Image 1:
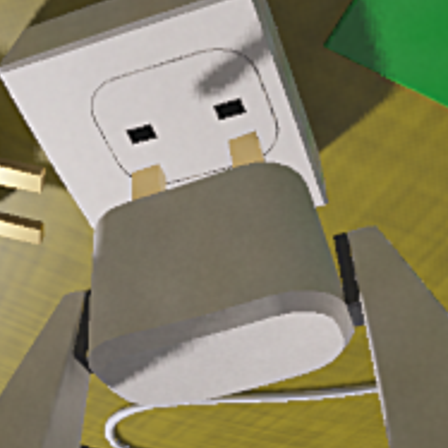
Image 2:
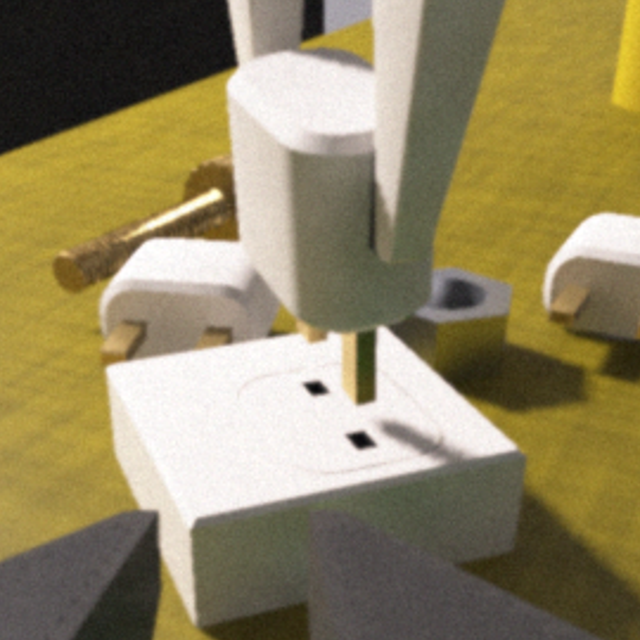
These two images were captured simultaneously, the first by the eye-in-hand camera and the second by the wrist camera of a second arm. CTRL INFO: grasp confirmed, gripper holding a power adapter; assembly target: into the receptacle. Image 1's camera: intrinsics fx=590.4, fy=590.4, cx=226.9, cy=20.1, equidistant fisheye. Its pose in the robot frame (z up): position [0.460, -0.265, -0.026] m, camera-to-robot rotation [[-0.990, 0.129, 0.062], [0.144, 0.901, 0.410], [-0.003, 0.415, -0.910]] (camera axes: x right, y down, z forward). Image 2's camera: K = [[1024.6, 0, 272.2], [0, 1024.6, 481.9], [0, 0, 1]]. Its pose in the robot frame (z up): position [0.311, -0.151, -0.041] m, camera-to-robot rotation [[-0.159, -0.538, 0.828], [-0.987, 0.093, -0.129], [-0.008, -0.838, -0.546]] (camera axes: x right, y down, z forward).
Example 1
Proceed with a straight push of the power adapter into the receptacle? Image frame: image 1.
Not yet. Tilt the power adapter's rear end 7 degrees left and 2 degrees toward the camera, pivoting on its tip. Move the power adapter 3.2 mm left and 0.7 mm toward the camera. Then guide it straight in.
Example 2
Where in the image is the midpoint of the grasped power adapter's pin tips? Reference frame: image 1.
[196, 157]
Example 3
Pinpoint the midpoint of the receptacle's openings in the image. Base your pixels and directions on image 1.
[184, 122]
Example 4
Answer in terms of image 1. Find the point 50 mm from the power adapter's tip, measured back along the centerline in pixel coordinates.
[222, 361]
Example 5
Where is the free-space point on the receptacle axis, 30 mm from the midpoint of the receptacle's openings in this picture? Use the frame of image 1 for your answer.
[174, 210]
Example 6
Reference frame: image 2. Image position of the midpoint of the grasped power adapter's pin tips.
[334, 365]
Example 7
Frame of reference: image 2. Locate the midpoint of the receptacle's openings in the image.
[337, 413]
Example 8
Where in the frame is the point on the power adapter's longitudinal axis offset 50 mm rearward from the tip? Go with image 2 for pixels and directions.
[327, 93]
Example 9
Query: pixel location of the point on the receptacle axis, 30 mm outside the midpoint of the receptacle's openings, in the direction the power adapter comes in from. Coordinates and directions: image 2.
[342, 265]
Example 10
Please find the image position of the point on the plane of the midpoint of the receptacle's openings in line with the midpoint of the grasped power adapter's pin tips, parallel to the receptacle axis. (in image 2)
[333, 421]
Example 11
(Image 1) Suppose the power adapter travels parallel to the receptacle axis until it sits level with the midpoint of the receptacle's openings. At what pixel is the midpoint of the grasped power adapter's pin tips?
[198, 126]
